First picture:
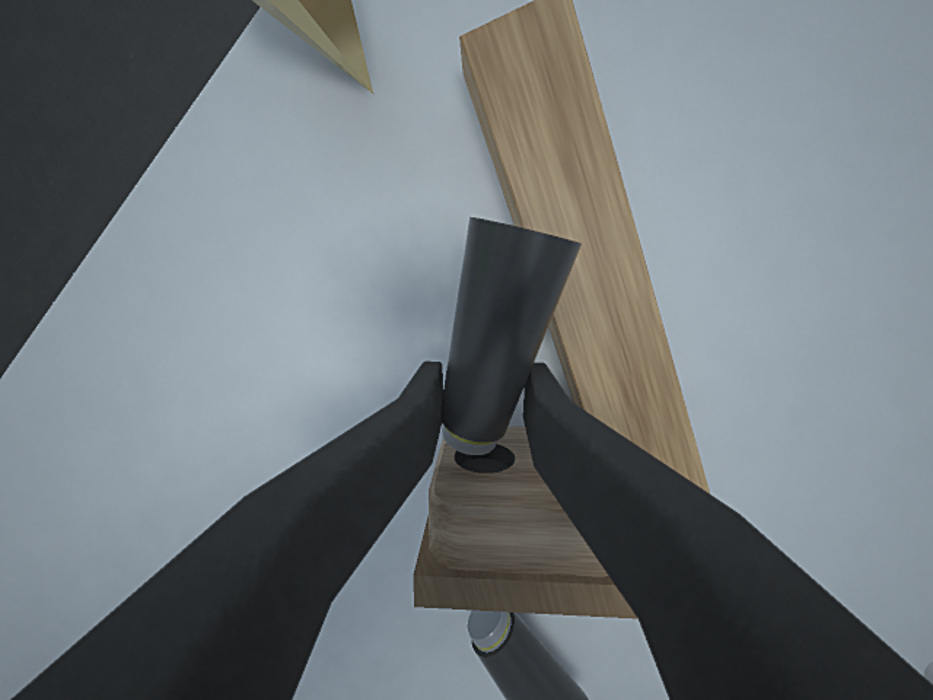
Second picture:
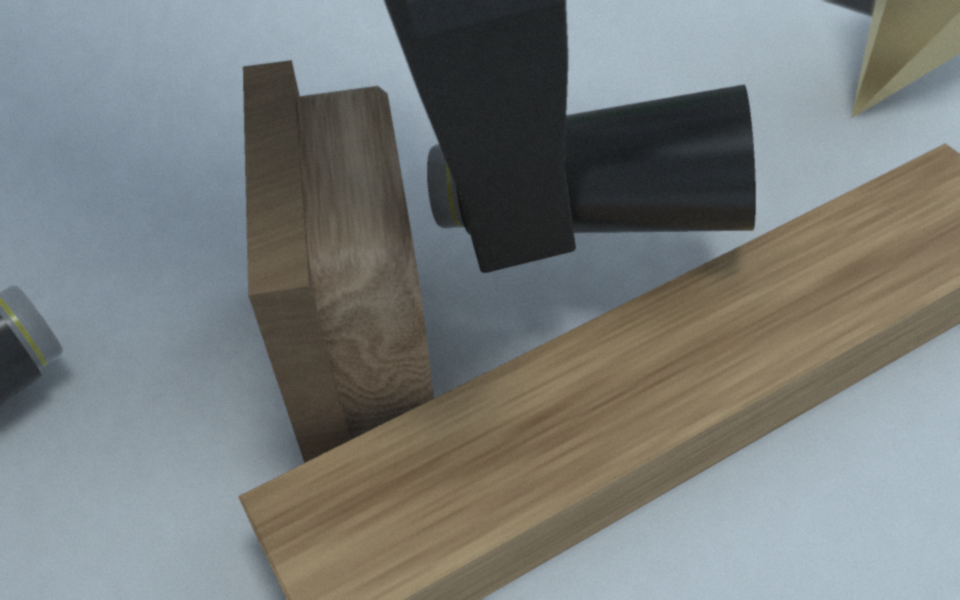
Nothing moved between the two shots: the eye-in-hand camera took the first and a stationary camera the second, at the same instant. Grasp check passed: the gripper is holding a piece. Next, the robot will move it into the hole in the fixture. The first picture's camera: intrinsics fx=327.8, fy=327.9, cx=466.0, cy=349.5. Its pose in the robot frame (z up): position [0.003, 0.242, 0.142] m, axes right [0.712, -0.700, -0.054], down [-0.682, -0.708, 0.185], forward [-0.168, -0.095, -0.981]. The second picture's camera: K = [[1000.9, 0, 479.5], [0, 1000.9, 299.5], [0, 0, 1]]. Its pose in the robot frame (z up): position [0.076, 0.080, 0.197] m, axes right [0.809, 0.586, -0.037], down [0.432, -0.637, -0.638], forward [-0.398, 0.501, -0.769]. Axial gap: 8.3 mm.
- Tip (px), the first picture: (468, 437)
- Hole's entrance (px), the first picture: (484, 456)
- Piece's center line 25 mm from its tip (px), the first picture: (485, 374)
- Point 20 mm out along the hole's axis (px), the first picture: (485, 404)
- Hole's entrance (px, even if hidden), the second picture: (405, 215)
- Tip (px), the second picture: (436, 186)
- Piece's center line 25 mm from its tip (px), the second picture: (542, 177)
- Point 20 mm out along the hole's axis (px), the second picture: (490, 203)
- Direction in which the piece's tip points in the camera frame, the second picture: [-0.98, 0.07, 0.19]
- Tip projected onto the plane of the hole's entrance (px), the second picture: (401, 191)
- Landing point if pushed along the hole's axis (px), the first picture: (468, 459)
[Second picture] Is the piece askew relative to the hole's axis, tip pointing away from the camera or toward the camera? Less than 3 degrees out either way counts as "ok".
Away
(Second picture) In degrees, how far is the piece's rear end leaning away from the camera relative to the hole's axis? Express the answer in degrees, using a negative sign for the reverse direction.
-16
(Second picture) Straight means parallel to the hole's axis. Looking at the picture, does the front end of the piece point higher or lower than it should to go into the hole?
higher
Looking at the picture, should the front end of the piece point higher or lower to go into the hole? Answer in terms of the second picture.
lower
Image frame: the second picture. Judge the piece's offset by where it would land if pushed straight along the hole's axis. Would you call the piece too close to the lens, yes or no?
No
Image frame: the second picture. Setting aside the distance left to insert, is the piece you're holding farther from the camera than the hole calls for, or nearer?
Farther
